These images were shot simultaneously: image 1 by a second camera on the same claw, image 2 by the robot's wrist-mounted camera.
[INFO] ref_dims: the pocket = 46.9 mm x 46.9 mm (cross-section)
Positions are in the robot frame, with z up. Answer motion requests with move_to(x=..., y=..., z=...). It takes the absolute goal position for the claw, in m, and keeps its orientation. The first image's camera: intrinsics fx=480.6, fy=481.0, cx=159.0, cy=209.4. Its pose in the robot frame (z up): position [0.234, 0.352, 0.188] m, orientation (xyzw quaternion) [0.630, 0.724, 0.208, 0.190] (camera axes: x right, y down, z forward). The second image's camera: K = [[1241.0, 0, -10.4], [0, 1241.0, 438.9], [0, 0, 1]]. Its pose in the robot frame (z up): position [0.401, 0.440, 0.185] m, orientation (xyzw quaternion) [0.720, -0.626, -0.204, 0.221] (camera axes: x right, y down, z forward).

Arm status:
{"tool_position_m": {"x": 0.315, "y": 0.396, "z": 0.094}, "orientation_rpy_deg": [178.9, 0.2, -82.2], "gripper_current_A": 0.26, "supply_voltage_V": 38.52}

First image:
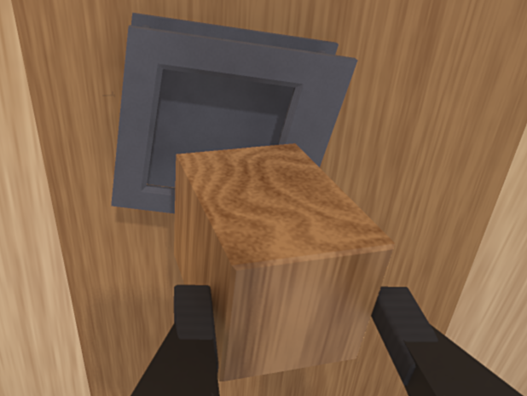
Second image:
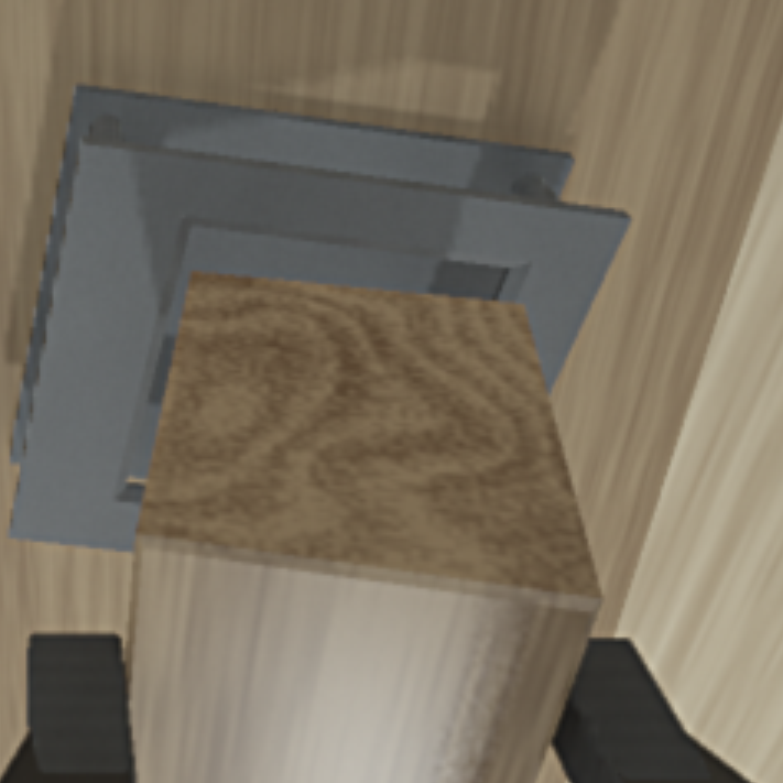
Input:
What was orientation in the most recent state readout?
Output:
[178.9, 0.2, -82.2]
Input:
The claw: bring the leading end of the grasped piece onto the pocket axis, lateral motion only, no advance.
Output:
move_to(x=0.305, y=0.391, z=0.094)
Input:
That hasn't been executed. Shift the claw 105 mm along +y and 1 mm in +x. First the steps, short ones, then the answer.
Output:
Now at {"x": 0.315, "y": 0.396, "z": 0.094}
Move by {"x": 0.001, "y": 0.105, "z": 0.000}
x: 0.315 + 0.001 = 0.316
y: 0.396 + 0.105 = 0.501
z: 0.094 + 0.000 = 0.094
Answer: move_to(x=0.316, y=0.501, z=0.094)
